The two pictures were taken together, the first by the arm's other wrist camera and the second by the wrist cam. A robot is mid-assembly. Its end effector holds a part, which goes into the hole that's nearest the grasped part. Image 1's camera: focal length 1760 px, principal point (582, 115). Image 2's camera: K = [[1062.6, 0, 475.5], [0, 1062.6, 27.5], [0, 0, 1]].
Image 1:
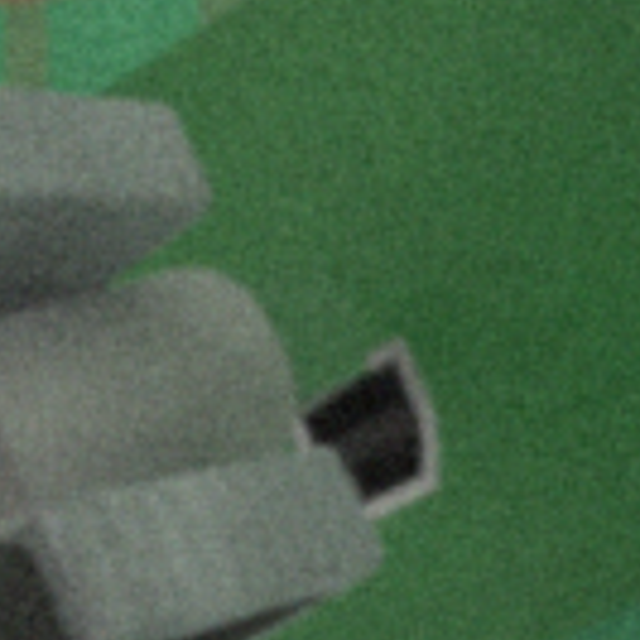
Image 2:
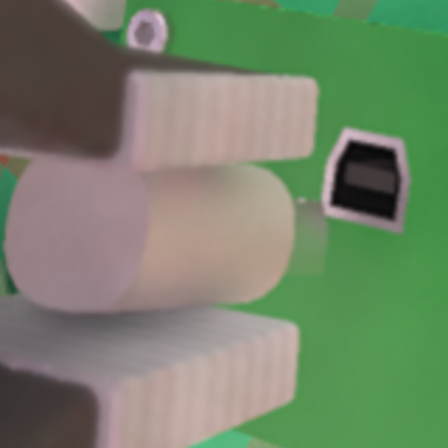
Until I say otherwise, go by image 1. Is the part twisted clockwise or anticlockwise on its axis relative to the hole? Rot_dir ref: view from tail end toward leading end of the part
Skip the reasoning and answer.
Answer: Anticlockwise
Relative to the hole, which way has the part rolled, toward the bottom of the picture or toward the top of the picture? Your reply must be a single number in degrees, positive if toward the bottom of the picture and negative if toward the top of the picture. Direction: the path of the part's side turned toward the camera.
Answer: -4.9
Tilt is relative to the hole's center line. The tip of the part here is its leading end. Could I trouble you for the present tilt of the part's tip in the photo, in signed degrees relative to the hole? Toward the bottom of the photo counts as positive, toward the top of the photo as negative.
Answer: -8.7°
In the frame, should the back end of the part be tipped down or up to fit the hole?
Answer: up
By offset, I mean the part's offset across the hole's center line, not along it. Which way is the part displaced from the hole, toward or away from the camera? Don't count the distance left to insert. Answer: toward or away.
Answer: toward
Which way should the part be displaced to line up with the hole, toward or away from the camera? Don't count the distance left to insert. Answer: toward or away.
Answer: away
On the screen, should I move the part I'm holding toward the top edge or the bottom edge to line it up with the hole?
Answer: bottom
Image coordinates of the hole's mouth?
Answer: (367, 438)
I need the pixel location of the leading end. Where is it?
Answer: (310, 342)
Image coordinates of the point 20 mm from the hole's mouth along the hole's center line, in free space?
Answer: (183, 474)
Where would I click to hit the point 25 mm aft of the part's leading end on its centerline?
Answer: (44, 443)
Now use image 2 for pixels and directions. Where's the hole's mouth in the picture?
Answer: (367, 178)
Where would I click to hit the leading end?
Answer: (295, 233)
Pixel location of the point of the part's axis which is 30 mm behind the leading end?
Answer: (110, 227)
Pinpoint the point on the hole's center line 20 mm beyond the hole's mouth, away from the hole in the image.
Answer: (259, 192)
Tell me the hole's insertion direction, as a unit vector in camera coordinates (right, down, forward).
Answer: [0.41, 0.06, 0.91]
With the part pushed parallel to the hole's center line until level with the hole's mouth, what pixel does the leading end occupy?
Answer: (334, 225)
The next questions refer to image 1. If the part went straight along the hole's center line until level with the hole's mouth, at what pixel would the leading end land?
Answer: (372, 336)
